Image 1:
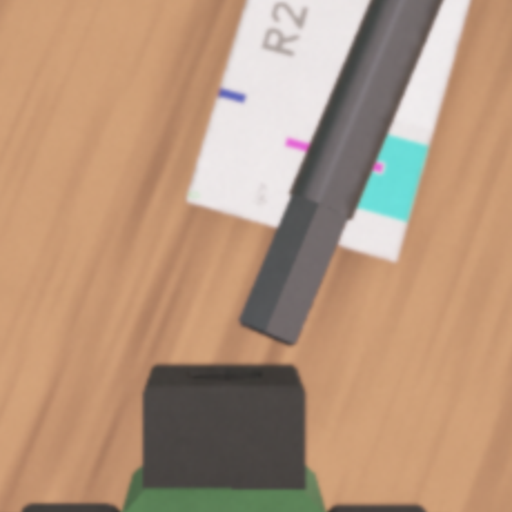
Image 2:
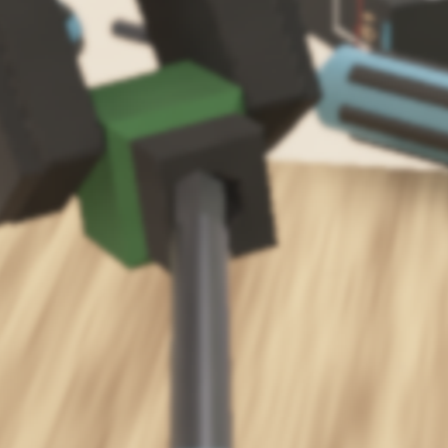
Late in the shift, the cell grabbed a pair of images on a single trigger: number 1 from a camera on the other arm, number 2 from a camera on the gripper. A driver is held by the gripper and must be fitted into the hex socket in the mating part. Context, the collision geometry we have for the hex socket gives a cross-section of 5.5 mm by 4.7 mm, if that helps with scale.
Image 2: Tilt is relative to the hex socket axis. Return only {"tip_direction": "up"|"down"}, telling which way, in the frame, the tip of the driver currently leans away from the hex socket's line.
{"tip_direction": "up"}

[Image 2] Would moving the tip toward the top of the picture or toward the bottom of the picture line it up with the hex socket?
down

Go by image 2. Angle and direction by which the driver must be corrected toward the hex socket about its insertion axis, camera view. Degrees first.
7° counterclockwise

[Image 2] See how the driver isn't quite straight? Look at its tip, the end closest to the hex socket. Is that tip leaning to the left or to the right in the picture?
Right

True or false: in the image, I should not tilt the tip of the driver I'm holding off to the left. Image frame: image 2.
False
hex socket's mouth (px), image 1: [224, 374]
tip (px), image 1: [265, 336]
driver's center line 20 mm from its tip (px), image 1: [373, 79]
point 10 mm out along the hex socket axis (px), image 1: [224, 236]
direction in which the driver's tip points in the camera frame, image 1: [-0.39, 0.92, -0.09]
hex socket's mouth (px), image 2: [219, 203]
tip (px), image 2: [199, 194]
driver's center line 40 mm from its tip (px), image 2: [200, 402]
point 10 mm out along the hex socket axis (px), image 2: [262, 231]
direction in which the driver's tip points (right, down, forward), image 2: [0.01, -0.53, 0.85]
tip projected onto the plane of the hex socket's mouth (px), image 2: [186, 186]
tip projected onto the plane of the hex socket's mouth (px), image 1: [265, 379]
